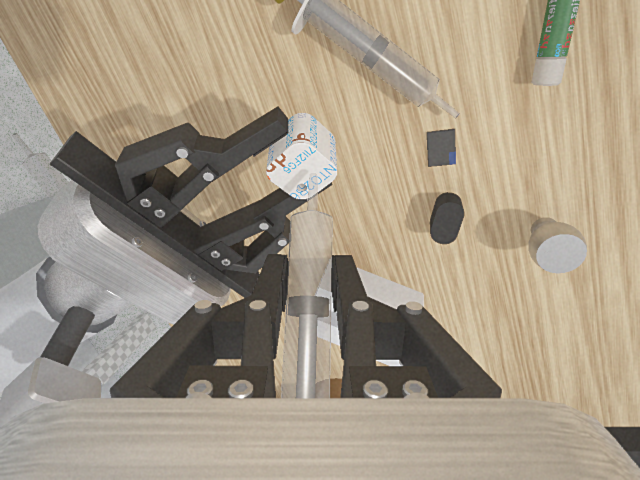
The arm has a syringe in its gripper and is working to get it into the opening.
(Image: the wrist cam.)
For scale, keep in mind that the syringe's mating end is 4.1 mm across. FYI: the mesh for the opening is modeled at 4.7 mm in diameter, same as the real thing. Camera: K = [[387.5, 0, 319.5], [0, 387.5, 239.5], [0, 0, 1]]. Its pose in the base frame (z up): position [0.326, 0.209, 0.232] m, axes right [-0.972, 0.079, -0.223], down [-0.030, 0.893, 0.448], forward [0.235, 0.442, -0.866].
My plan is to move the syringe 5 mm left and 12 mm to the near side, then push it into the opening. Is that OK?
No. That move goes the wrong way. Swing the syringe's rear end 24.1 deg to the near side, pivoting on its tip. Move the syringe 5 mm left and 12 mm to the far side. Then push it straight in.
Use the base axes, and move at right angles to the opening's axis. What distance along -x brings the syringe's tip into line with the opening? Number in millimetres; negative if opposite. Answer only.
-7
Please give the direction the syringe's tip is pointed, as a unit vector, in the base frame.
[0.07, -0.72, -0.69]
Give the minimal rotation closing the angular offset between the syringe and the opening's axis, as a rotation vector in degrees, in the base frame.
[23, -4, 6]
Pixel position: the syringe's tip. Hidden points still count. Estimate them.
(313, 174)
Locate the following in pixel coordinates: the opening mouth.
(301, 187)
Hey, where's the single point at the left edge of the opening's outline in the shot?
(296, 187)
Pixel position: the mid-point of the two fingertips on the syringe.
(309, 269)
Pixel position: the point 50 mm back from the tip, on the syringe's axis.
(309, 296)
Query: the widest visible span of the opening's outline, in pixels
11 px
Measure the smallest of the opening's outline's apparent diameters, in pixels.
8 px
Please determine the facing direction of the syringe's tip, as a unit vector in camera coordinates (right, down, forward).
[0.03, -0.95, 0.30]
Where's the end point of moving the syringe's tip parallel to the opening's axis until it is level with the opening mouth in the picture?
(313, 166)
